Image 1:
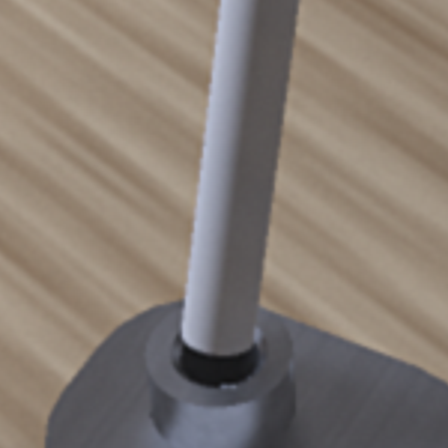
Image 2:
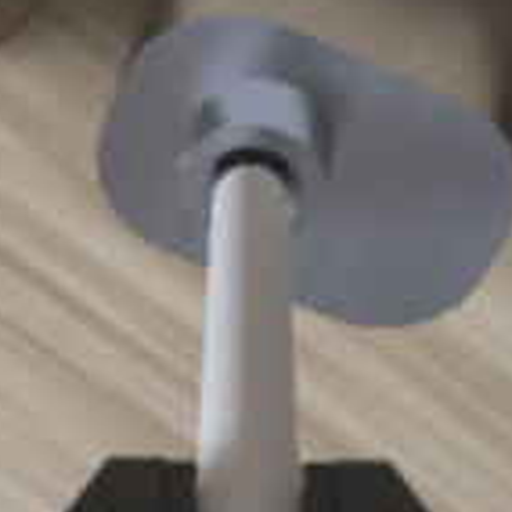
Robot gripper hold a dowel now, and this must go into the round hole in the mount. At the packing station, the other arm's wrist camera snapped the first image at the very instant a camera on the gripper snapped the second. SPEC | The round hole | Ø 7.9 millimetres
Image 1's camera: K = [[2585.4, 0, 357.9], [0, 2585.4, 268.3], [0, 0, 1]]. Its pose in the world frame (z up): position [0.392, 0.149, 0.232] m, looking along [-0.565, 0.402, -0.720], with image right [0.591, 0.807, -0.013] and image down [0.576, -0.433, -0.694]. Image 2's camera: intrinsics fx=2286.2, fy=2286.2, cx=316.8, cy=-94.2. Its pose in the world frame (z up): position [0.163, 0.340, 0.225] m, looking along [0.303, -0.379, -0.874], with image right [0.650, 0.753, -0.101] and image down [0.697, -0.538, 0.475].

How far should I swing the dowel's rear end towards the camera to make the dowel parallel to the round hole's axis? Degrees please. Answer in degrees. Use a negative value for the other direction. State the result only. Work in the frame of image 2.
-19

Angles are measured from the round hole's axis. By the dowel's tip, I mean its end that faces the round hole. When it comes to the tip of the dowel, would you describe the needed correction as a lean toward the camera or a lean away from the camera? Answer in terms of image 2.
Toward

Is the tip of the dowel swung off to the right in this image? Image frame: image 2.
No.

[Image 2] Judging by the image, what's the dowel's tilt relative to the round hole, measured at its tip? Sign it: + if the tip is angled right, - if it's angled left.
-4°

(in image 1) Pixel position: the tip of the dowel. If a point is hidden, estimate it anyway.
(217, 336)

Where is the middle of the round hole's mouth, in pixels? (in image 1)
(219, 351)

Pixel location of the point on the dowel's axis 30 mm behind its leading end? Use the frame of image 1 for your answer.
(253, 55)

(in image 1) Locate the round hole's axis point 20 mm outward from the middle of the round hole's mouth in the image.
(208, 206)

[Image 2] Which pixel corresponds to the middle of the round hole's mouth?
(253, 186)

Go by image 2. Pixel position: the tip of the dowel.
(250, 200)

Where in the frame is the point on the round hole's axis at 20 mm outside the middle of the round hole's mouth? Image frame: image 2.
(225, 316)

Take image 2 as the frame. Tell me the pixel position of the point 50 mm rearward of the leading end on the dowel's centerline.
(249, 409)

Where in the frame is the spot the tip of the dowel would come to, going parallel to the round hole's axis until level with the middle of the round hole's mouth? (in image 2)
(253, 186)

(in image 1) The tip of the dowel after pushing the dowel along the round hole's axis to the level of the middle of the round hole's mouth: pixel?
(219, 351)
